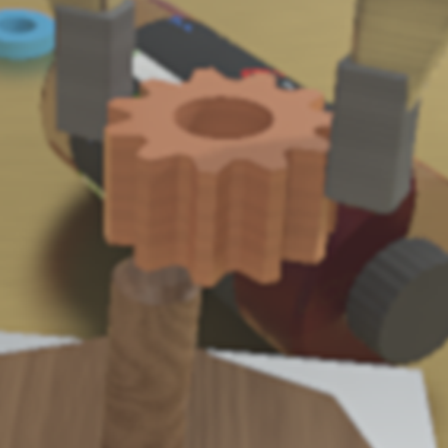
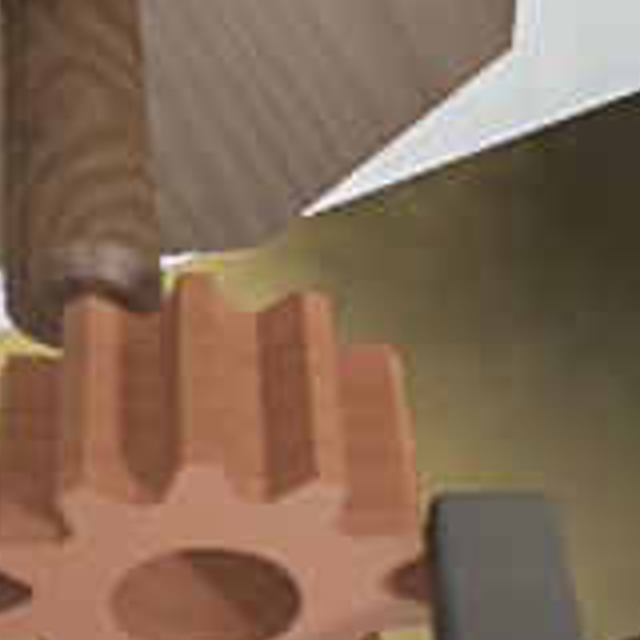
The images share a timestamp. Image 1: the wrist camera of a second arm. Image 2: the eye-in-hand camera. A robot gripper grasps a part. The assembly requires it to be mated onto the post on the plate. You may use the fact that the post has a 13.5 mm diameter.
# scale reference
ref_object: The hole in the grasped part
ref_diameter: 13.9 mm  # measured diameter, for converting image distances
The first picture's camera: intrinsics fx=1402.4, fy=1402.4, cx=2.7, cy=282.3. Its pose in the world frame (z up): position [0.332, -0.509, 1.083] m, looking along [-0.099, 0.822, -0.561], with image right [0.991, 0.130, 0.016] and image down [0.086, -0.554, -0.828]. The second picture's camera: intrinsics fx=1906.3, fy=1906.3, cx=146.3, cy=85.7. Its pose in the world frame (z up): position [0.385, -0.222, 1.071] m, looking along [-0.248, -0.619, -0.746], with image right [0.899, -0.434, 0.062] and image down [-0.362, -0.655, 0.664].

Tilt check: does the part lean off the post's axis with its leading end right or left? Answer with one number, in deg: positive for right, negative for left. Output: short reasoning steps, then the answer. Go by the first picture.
Leading end at (217, 225)
10 mm back along its center line: (220, 163)
If it were straight, that would be at (224, 164)
The difference has a component of 4.1 px left
At about 7.19 px/mm, that's 4.1 / 7.19 = 0.6 mm
Its tail end leans asin(0.6 / 10) = 3° that way, so its leading end points right
=> 3

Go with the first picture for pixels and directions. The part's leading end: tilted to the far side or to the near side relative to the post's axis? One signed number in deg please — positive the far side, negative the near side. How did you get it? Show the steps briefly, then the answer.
Leading end at (217, 225)
10 mm back along its center line: (220, 163)
If it were straight, that would be at (224, 164)
The difference has a component of 0.8 px to the far side
At about 3.44 px/mm, that's 0.8 / 3.44 = 0.2 mm
Its tail end leans asin(0.2 / 10) = 1° that way, so its leading end points to the near side
=> -1

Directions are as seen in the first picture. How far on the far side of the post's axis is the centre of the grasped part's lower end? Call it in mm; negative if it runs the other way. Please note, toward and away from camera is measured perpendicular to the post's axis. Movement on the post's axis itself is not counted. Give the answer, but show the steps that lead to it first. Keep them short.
The first picture: leading end at (217, 225), post at (157, 268)
The second picture: leading end at (201, 413), post at (85, 316)
Let g be the gap along the axis, d the offset away from the first picture's camera, and s the offset to the right in the first picture
s ≈ 8.0 mm
In the first picture it looks 7.0 mm out along the axis: 0.84 g + 0.55 d - 0.01 s = 7.0
In the second picture it looks 8.1 mm out along the axis: 0.75 g - 0.61 d - 0.26 s = 8.1
Solving: g = 10.7 mm, d = -3.5 mm
=> -3.5
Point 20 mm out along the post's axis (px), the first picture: (168, 152)
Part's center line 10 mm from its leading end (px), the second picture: (204, 519)
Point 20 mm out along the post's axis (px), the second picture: (95, 517)
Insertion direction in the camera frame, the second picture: [-0.06, -0.66, 0.75]
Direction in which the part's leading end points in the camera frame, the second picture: [0.00, -0.67, 0.75]
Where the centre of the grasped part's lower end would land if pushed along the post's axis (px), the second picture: (190, 310)
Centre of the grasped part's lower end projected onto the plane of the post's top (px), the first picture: (210, 286)
